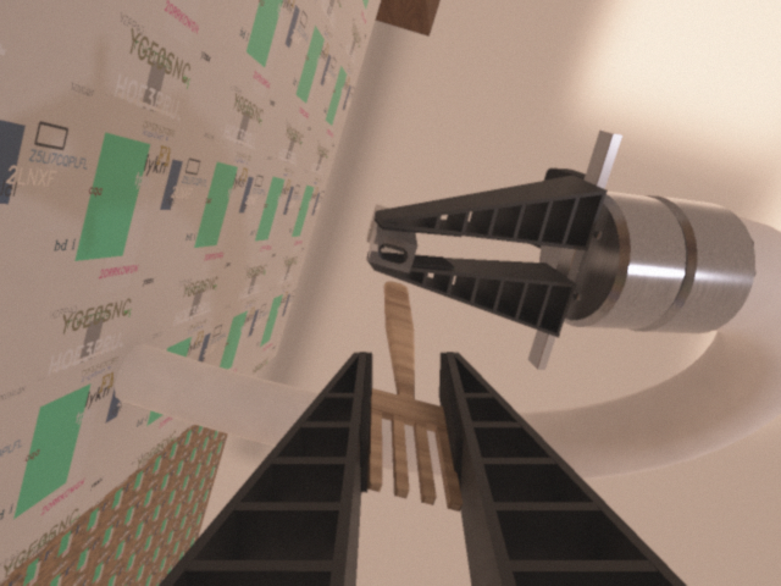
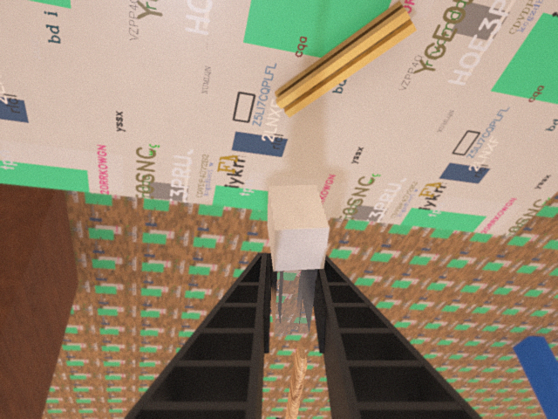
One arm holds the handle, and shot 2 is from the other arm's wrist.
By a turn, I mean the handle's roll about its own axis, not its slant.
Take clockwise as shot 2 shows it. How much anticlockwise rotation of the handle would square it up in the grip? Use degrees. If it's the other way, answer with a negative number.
-17

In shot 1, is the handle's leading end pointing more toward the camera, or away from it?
away

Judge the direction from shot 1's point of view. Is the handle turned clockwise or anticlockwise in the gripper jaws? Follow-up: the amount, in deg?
clockwise, 17°
